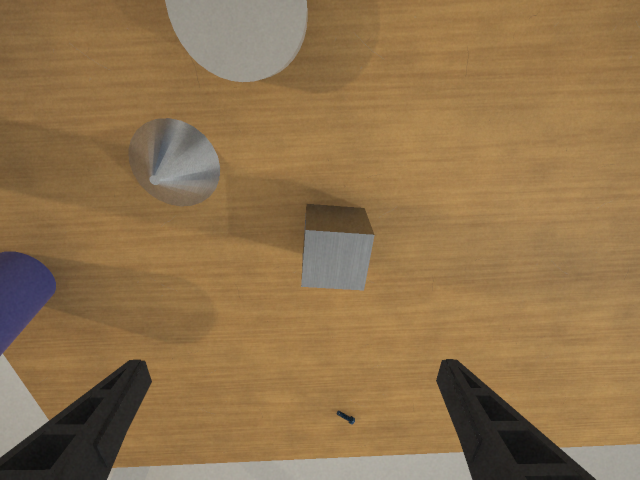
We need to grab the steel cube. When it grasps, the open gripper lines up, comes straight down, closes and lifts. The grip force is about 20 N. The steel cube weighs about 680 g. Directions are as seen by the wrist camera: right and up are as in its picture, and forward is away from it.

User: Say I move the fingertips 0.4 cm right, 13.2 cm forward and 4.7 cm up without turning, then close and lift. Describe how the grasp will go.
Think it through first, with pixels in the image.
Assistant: Open fingertips: [245, 239] and [380, 240]
Their height above the table: 1.0 cm
Way in: clear.
The fingers overlap it by 3.4 cm from their tips.
Width at the pads: 4.3 cm
Once gripped, the pads press on it head-on.
Weight: about 680 g
Center of mass: [334, 245], 0.2 cm horizontally from the middle of where it's gripped
The pads can hold that.
Answer: It's held firmly, and lifts cleanly.

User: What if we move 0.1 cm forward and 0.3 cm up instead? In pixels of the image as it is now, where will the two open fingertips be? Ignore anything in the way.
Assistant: [151, 361] and [437, 361]

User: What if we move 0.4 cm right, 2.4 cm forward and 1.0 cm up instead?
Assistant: [188, 325] and [427, 325]
